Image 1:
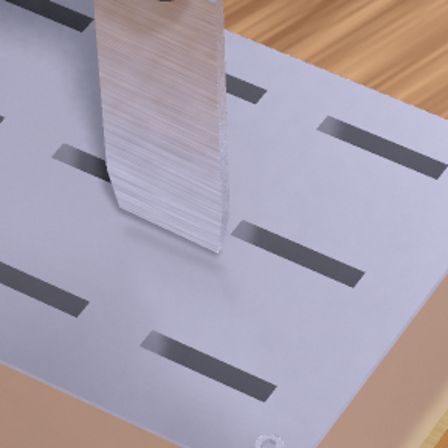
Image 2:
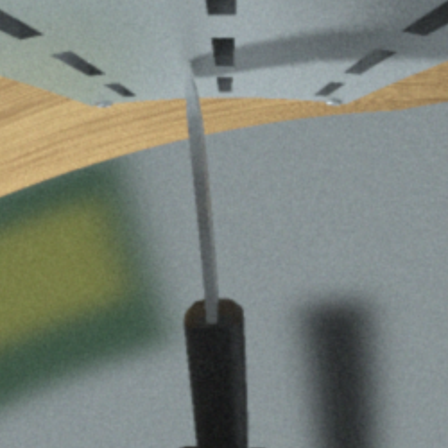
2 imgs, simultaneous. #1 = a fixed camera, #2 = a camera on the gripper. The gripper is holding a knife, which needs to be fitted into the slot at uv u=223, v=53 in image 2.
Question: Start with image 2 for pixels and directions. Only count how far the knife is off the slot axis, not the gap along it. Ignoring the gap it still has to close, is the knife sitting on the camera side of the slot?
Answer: No
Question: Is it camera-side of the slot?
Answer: No.
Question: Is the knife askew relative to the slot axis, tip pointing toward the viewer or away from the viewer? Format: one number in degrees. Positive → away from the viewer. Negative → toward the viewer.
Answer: -2
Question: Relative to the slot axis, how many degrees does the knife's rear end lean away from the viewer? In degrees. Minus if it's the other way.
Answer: 2
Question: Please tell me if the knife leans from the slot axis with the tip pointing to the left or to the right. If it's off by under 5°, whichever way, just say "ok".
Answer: ok
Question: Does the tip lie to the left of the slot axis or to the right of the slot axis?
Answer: left
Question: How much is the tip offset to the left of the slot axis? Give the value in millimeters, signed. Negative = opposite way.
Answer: 6.2
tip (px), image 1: [170, 227]
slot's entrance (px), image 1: [115, 175]
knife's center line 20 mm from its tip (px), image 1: [164, 133]
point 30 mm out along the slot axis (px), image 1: [91, 36]
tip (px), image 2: [191, 81]
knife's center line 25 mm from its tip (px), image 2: [203, 194]
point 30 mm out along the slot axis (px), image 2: [227, 213]
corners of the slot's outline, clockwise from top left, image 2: [210, 37], [234, 37], [233, 66], [214, 66]
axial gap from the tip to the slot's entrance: 2.4 mm
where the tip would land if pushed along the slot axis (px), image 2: [191, 70]
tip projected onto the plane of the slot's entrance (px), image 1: [171, 238]
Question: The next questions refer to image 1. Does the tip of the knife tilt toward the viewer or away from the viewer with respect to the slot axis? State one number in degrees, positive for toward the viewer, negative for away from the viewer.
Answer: 1
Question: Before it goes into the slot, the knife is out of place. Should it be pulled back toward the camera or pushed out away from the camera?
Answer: Pushed out
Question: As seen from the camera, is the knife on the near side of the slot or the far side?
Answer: near
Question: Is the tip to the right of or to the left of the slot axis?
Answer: right
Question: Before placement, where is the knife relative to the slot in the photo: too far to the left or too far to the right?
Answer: It's too far to the right.
